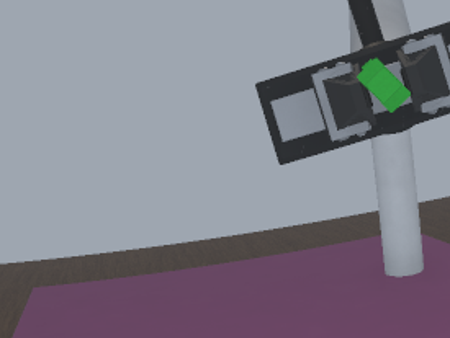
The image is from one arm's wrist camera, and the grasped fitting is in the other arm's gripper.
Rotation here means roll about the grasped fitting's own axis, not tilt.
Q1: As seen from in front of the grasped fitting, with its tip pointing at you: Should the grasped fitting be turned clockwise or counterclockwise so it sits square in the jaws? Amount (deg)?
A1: Clockwise, 27°
